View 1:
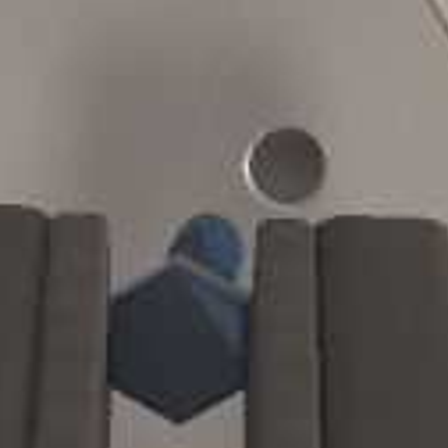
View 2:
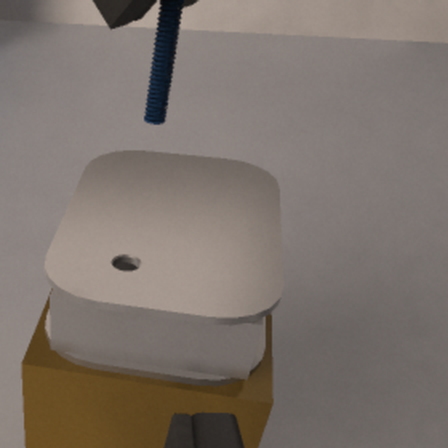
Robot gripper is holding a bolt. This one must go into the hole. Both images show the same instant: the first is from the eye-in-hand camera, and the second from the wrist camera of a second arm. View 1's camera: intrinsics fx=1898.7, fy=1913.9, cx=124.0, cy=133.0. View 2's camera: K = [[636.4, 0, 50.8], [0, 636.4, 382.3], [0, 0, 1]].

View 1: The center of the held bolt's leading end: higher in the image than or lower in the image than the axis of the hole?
Lower

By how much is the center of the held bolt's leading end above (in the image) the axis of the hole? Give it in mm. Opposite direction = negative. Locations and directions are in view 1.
-1

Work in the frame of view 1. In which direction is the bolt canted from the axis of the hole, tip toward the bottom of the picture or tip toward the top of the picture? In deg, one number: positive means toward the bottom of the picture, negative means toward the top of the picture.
0

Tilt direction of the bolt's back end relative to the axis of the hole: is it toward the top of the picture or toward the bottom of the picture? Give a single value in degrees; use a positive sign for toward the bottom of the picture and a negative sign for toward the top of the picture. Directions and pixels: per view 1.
0

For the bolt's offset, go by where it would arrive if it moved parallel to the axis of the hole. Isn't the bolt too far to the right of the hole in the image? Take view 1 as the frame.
No

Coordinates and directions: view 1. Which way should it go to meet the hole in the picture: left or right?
Right

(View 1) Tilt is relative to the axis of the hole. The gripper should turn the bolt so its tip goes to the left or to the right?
So the tip goes to the left.

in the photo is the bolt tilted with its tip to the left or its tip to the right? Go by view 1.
right

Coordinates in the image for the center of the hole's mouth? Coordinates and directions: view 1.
(287, 166)

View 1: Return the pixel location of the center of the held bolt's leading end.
(209, 246)

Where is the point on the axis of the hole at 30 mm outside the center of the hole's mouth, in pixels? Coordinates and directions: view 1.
(315, 240)

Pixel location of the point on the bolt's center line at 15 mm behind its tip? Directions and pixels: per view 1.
(191, 300)

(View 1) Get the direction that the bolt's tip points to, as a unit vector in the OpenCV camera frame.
[0.10, -0.11, 0.99]

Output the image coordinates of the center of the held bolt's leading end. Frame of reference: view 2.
(154, 121)

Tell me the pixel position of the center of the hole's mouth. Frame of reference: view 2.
(126, 262)

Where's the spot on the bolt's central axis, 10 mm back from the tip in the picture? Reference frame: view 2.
(163, 60)

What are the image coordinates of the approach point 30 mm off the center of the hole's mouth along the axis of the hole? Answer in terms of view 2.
(140, 112)

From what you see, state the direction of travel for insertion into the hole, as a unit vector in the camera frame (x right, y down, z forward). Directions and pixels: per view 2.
[0.00, 0.72, 0.69]

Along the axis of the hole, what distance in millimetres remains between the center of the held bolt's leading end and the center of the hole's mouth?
27 mm

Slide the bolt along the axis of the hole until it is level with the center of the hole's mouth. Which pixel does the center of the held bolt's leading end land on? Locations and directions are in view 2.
(140, 250)

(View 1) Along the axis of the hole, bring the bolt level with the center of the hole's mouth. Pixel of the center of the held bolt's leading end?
(205, 180)
